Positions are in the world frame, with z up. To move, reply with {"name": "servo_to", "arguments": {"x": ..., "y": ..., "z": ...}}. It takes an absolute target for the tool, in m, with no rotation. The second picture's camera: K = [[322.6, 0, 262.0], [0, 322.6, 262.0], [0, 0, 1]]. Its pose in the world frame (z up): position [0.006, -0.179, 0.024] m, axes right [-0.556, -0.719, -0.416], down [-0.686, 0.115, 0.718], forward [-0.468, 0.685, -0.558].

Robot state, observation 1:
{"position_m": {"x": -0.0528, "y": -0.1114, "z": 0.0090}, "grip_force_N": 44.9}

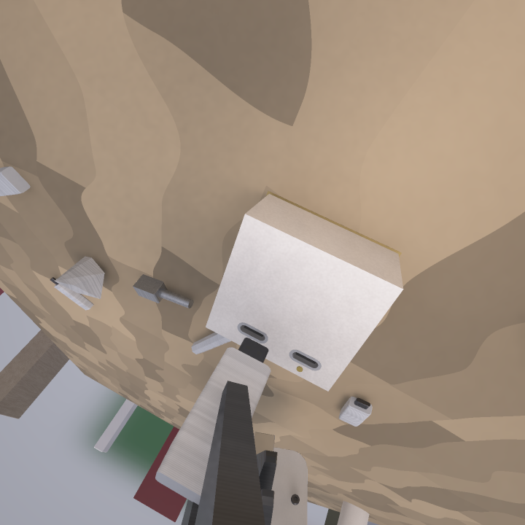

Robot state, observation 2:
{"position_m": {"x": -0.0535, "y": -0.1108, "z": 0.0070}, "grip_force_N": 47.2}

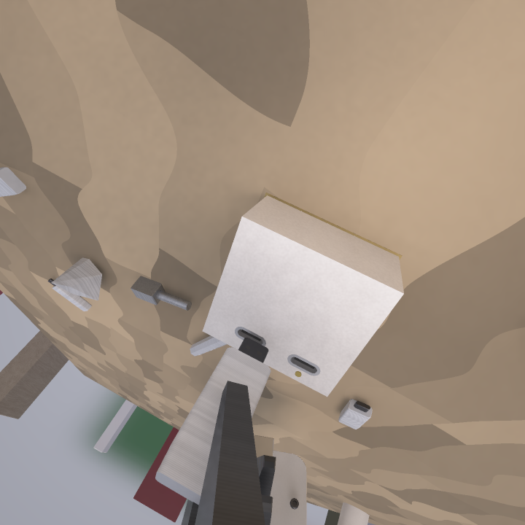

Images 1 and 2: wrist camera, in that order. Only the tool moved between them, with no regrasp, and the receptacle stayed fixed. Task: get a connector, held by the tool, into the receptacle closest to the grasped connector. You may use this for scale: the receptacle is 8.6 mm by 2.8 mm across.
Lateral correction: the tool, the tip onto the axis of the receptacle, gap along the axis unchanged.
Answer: {"name": "servo_to", "arguments": {"x": -0.0514, "y": -0.1090, "z": 0.0070}}
